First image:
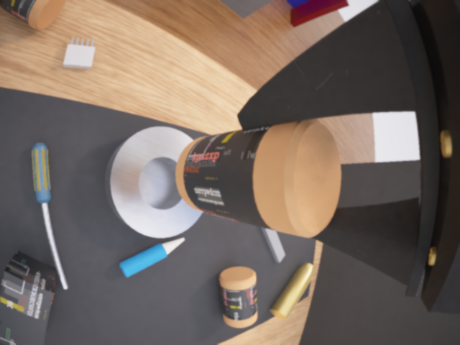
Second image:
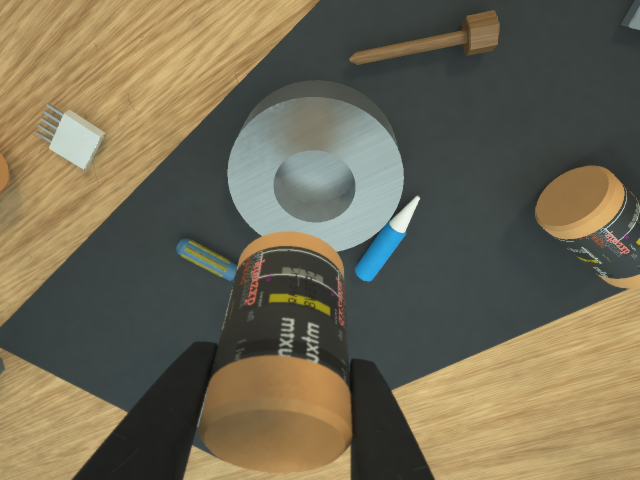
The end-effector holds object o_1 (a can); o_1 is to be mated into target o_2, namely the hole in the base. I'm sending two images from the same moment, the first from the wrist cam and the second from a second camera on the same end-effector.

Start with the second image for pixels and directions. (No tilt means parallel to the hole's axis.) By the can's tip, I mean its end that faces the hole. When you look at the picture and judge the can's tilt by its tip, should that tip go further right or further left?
The tip should go further right.

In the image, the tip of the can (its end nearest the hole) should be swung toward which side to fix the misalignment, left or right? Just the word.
right

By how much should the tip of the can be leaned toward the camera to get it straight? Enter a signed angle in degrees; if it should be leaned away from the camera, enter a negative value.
-3°

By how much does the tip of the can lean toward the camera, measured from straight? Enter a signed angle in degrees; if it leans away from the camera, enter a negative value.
3°

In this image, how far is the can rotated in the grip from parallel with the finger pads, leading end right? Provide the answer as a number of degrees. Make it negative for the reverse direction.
-2

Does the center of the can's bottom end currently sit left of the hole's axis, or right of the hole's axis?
left
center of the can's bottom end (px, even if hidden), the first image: (207, 174)
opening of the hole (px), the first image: (163, 183)
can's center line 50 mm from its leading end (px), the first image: (281, 176)
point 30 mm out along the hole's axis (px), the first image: (181, 183)
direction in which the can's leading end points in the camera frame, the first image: [-0.65, -0.03, 0.76]
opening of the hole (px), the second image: (314, 188)
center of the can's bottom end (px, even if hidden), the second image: (291, 269)
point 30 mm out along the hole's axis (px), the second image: (311, 220)
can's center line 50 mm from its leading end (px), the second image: (280, 383)
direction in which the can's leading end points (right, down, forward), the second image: [0.02, -0.63, 0.77]
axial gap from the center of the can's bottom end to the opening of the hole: 66.0 mm
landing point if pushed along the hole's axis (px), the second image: (303, 187)
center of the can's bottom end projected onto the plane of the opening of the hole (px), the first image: (159, 177)
